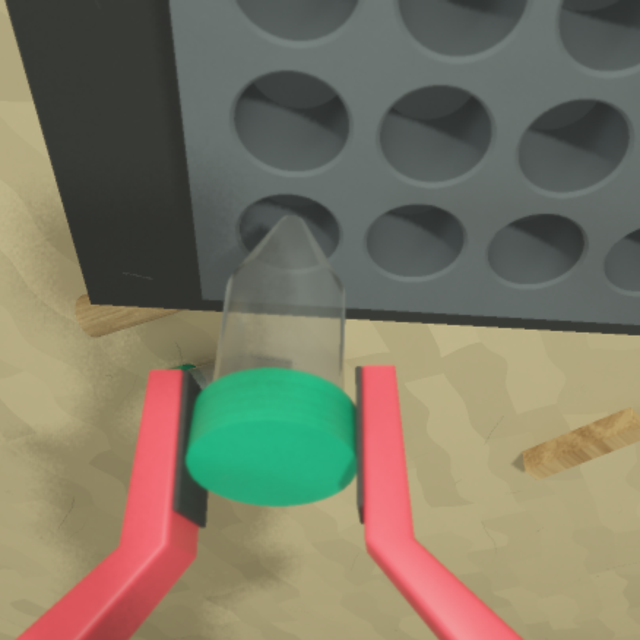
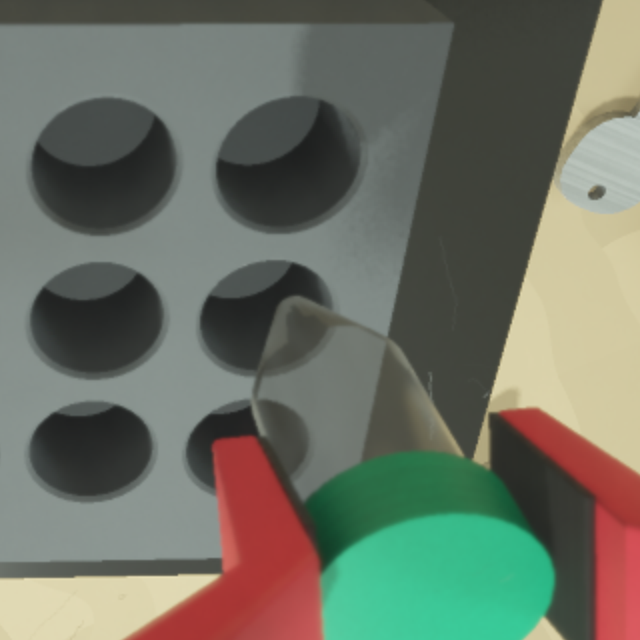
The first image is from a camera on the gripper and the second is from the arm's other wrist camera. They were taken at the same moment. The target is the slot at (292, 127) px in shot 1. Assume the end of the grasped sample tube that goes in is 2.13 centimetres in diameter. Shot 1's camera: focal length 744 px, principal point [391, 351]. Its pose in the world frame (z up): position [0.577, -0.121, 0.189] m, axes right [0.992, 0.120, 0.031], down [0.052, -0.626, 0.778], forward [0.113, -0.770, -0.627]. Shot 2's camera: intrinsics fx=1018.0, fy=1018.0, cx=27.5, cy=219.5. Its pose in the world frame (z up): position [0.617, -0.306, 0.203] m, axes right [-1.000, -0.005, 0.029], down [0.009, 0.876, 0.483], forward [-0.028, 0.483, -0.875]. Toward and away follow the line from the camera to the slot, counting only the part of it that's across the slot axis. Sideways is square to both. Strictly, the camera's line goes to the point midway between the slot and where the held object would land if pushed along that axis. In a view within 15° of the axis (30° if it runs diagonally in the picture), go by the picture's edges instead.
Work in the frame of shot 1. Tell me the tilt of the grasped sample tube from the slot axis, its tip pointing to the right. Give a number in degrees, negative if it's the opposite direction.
0
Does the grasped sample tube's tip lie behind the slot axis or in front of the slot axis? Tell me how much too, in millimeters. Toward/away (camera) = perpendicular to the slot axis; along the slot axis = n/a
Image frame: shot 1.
12 mm behind
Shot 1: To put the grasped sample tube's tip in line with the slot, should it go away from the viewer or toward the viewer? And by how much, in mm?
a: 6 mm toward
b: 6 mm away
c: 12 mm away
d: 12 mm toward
d
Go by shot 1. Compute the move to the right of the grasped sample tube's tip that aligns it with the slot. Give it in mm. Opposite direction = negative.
-2
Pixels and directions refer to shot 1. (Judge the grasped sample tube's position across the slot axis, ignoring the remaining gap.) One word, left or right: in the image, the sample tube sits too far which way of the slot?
right
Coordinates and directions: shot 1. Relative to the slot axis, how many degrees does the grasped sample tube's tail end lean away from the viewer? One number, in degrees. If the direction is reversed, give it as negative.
0
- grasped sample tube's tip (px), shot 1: [292, 225]
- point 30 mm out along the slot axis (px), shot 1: [282, 231]
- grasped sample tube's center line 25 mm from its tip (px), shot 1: [284, 321]
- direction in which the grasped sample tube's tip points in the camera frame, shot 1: [-0.03, -0.78, 0.63]
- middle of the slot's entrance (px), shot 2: [267, 319]
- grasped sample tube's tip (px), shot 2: [293, 311]
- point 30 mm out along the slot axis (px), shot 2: [317, 439]
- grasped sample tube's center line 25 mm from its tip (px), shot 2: [344, 420]
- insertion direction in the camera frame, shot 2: [-0.03, -0.48, 0.88]
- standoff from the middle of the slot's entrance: 15 mm
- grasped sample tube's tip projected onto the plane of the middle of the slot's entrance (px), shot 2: [269, 259]
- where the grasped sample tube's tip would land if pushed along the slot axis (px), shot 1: [296, 176]
